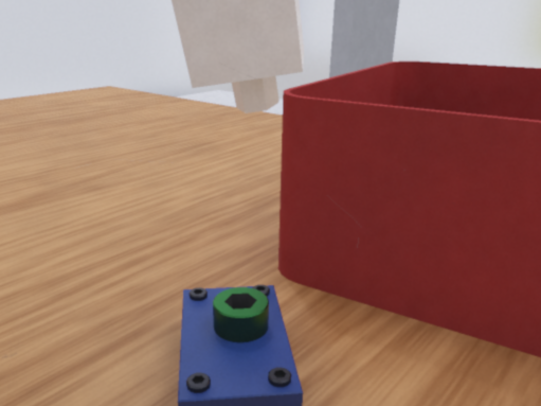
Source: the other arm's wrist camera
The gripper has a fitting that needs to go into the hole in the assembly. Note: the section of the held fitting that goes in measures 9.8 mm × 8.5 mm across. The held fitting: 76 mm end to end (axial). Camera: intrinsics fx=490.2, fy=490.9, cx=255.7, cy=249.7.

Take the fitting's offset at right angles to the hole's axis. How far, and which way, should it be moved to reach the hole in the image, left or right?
4.6 mm left

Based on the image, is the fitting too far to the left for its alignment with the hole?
No

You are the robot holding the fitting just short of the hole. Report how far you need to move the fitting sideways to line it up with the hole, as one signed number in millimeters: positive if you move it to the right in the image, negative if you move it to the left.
-4.6 mm

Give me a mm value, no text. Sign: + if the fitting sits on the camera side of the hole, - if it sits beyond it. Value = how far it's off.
17.8

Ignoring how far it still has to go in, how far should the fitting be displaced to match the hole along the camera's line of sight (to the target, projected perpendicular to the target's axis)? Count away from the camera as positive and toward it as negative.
+17.8 mm

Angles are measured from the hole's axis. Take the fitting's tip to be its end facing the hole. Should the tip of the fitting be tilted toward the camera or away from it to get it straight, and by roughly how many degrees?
Toward the camera, 7°

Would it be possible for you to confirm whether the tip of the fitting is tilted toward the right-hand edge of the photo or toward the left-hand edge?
It is tilted toward the right-hand edge.
